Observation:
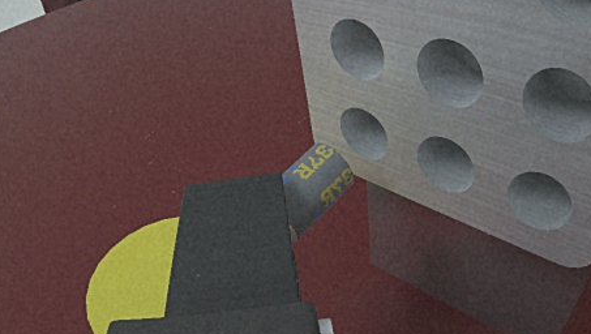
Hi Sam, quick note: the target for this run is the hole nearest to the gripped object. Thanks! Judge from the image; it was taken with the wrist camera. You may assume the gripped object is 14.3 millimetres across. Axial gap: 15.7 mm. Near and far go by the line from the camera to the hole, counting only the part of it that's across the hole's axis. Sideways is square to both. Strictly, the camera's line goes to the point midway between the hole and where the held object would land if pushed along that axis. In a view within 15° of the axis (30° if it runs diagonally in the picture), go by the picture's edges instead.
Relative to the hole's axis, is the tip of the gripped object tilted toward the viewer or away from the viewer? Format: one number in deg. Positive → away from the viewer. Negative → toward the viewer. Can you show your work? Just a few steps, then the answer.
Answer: If it were straight, the gripped object would be seen about 56° from end-on
It's seen about 67° from end-on
Its tail end leans 67 - 56 = 11° away from the viewer, so its tip points toward the viewer
So: -11

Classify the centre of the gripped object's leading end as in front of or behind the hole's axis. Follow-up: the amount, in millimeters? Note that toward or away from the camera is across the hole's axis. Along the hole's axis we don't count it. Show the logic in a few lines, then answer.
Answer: Tip at [334, 163], hole at [363, 134]
Gap along the axis ≈ 15.7 mm
Pushed straight in, it lands at [369, 133]
Its miss has a component of 5.2 px toward the viewer
Scale that way ≈ 2.27 px/mm
Offset = 5.2 / 2.27 = 2.3 mm
So: in front, 2.3 mm

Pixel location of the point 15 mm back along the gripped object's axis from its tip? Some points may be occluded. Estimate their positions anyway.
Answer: [294, 202]

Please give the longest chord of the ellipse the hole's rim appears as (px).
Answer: 60 px

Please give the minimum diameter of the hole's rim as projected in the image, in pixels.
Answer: 38 px

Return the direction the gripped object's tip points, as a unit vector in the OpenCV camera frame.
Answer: [0.70, -0.62, 0.35]

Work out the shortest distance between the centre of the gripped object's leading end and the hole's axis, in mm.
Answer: 2.5 mm
